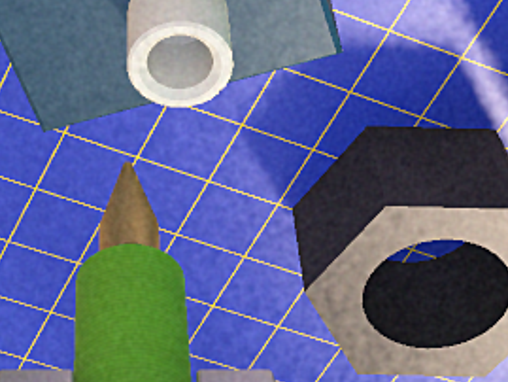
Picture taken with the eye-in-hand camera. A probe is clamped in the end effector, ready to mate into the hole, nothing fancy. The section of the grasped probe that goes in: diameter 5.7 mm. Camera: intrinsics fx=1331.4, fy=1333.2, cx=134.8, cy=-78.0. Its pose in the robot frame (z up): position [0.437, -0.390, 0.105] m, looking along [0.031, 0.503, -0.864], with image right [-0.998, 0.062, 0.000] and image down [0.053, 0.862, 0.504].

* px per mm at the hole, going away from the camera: 7.4
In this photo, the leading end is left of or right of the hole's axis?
left
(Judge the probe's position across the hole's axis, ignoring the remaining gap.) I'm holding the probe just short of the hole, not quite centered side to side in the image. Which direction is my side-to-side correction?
Rightward.
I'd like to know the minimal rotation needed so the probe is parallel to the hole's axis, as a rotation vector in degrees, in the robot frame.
[3, 1, 0]
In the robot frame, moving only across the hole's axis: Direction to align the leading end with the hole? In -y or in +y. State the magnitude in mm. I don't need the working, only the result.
-y, 2.0 mm
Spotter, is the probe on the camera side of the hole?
No
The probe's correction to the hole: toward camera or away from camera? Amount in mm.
Toward camera, 2.3 mm.
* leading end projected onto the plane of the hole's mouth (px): (128, 84)
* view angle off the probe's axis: 44 deg
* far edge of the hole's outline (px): (180, 94)
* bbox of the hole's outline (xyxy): [146, 39, 213, 93]
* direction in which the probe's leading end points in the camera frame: [-0.02, -0.55, 0.83]
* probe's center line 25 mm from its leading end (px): (132, 368)
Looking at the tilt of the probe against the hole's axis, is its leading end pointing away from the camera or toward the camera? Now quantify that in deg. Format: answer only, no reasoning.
toward, 3 deg
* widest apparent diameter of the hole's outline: 67 px
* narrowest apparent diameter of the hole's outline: 54 px
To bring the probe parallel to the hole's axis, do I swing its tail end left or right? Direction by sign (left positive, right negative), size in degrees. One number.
1
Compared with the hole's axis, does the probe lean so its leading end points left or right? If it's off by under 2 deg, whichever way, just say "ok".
ok
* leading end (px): (127, 164)
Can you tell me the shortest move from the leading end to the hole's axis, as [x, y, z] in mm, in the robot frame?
[-5.8, -2.0, 0.0]
